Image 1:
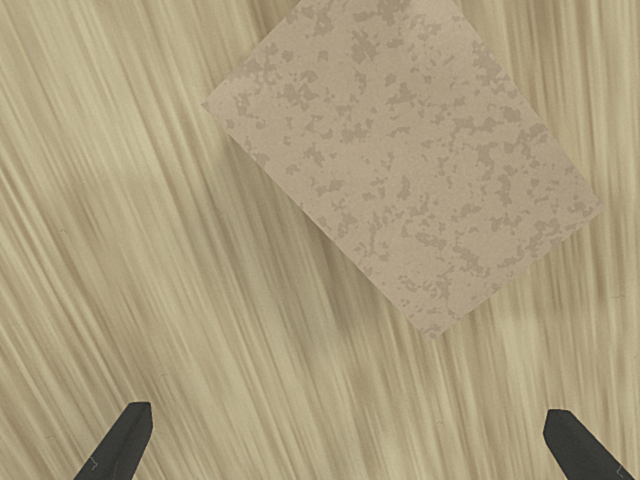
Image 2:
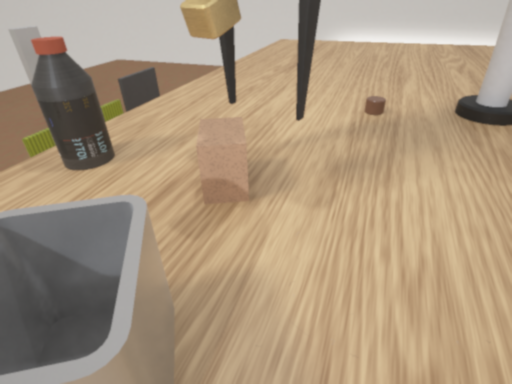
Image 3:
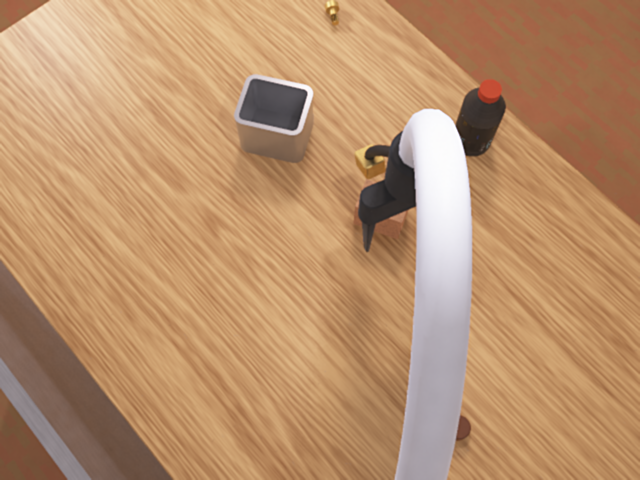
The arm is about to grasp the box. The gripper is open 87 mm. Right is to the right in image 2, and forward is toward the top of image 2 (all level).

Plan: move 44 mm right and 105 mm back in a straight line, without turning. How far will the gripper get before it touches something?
All the way
